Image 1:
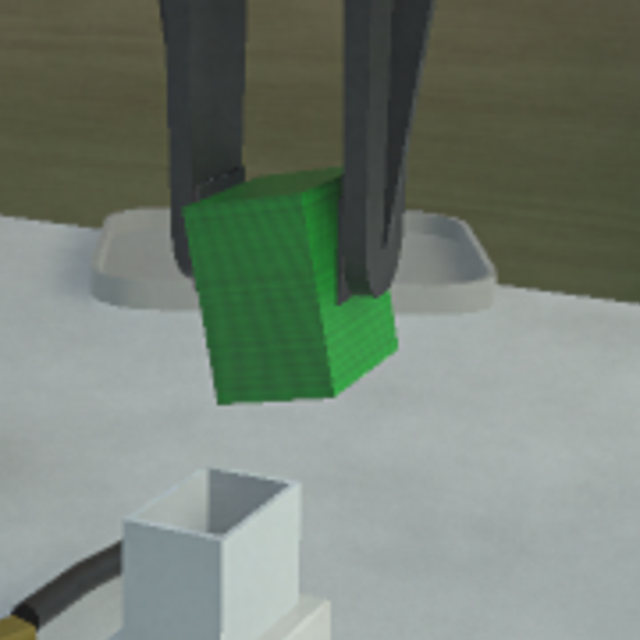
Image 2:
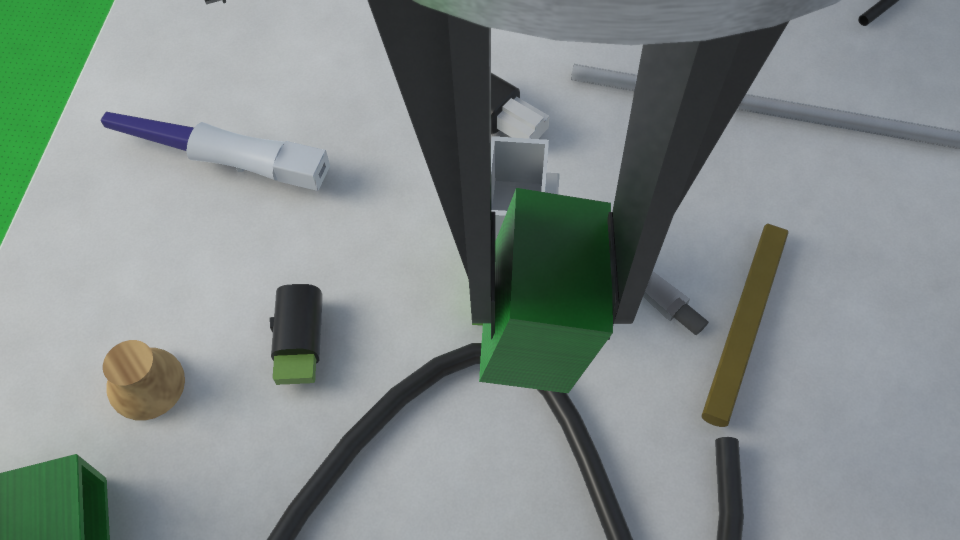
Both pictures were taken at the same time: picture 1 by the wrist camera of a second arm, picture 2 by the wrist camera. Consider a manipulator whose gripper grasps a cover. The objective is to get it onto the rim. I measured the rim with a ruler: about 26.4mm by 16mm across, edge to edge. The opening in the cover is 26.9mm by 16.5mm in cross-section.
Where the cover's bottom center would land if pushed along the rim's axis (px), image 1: (310, 404)
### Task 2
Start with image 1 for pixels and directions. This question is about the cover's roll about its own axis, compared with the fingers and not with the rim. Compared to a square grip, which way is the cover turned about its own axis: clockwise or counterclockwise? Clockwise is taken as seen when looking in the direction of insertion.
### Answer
Clockwise
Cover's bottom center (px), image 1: (311, 377)
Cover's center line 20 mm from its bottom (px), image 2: (546, 288)
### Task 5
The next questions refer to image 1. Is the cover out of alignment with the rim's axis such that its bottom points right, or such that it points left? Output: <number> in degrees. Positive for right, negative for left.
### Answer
11
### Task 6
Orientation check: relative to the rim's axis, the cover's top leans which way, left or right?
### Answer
Left
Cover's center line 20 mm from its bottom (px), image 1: (291, 263)
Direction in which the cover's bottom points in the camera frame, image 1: [0.17, 0.98, 0.13]
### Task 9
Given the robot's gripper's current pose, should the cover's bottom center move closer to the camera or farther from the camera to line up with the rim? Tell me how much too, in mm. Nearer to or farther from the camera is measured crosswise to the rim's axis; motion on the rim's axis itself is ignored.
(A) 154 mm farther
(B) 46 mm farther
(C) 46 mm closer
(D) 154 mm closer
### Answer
C
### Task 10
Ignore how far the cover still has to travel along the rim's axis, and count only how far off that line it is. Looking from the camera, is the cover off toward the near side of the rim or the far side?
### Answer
Far side
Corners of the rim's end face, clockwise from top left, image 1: (123, 519), (207, 463), (301, 481), (222, 541)
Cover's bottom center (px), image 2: (526, 326)
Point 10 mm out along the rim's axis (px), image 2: (517, 153)
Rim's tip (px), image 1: (214, 500)
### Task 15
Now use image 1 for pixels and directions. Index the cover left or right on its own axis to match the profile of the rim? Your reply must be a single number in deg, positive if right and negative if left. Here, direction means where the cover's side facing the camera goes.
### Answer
-2
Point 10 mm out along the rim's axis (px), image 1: (215, 435)
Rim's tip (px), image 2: (516, 176)
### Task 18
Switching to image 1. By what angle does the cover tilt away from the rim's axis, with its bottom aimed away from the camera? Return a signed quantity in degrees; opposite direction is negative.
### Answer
-5
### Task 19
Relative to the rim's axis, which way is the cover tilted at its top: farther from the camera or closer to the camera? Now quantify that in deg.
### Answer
5° farther
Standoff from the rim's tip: 5 mm
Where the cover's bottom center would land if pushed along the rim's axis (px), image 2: (525, 335)
